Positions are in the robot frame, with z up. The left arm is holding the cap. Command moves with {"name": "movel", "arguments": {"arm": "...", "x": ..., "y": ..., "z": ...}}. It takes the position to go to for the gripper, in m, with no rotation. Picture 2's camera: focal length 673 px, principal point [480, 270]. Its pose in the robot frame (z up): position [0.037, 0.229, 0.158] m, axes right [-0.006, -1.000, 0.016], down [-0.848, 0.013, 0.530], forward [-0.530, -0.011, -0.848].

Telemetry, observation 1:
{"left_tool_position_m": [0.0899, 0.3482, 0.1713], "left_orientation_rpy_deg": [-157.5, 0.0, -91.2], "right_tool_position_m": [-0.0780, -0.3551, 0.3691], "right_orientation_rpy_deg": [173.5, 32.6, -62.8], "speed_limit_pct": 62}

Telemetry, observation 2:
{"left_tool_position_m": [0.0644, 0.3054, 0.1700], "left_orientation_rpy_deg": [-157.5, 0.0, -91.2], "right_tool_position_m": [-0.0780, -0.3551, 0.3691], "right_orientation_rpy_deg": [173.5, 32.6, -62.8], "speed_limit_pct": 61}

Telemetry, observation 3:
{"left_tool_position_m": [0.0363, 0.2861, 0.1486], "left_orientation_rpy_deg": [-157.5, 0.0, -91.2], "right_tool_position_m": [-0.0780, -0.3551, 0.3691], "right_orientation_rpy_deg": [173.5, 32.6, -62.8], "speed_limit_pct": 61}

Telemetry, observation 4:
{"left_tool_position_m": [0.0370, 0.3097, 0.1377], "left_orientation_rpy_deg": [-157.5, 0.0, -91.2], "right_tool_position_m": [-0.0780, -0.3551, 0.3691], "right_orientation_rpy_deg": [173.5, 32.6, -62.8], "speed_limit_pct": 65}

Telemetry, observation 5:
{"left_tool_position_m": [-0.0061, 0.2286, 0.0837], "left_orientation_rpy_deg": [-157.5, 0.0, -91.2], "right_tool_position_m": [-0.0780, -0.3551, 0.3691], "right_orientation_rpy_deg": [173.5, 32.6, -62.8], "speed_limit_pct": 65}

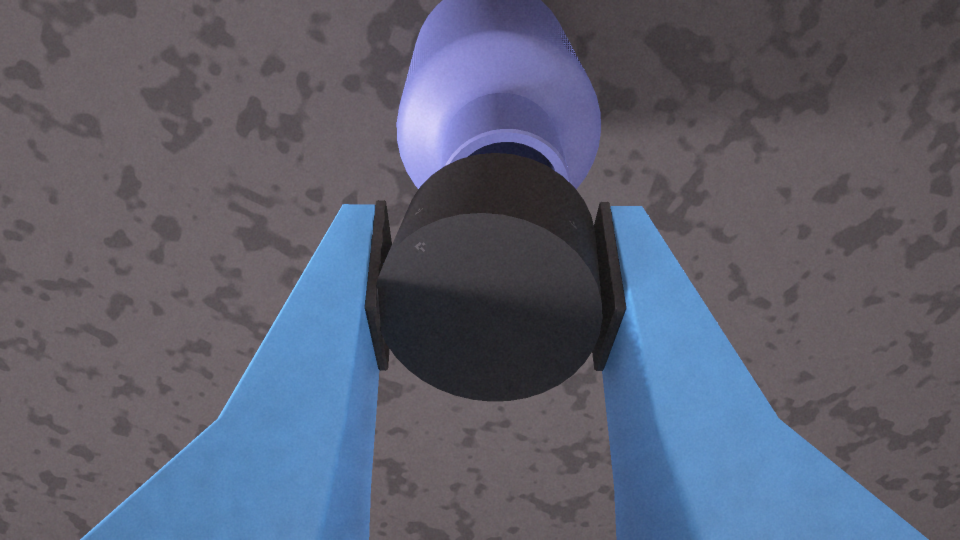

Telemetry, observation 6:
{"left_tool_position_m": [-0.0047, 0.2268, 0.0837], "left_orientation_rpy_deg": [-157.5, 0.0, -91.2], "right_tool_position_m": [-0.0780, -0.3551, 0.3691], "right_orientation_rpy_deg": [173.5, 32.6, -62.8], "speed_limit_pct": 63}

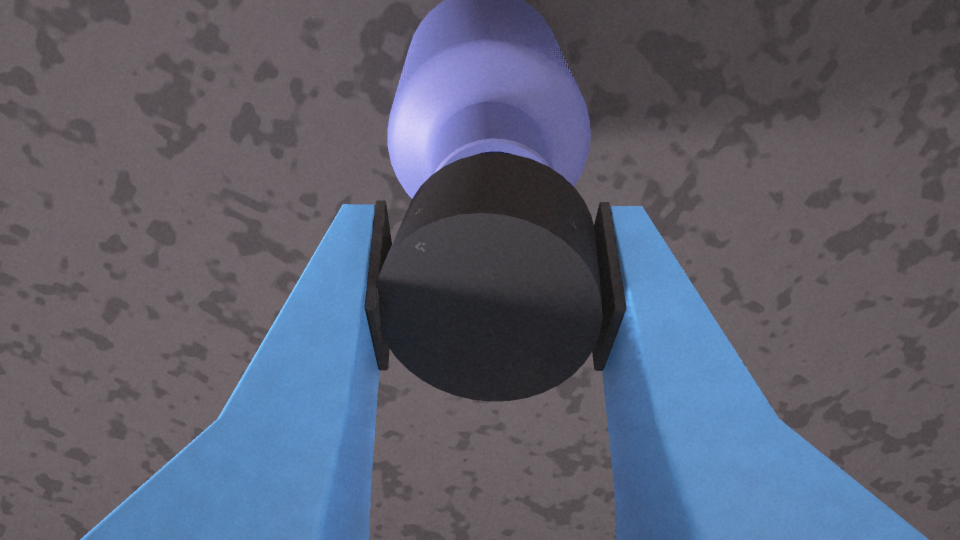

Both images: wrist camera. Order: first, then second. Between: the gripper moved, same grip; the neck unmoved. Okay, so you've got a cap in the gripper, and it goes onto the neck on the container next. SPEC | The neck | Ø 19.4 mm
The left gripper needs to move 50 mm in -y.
{"name": "movel", "arguments": {"arm": "left", "x": -0.0047, "y": 0.1768, "z": 0.0837}}
